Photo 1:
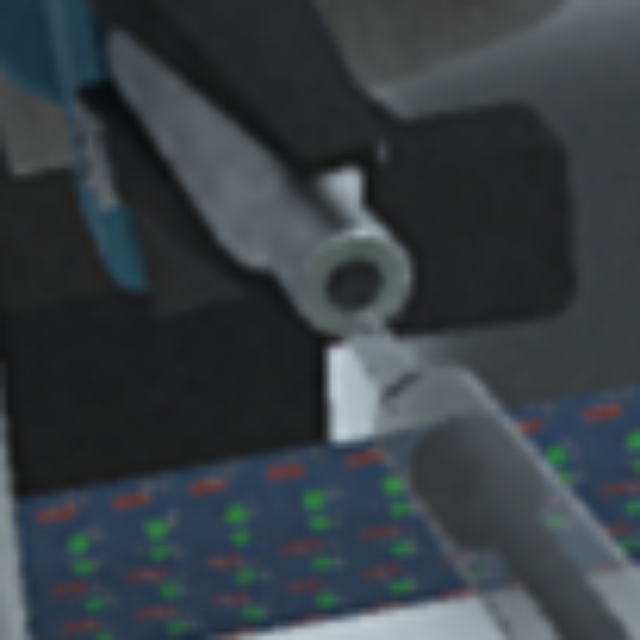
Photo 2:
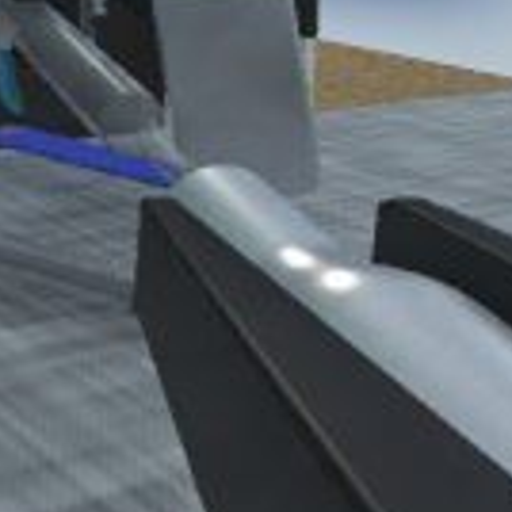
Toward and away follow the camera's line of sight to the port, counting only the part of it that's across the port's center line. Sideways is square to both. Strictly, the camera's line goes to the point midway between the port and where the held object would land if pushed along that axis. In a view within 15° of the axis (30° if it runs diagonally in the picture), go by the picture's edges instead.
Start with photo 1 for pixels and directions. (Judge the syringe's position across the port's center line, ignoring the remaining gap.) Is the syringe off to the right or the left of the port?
It's off to the left.
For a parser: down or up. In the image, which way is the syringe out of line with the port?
up
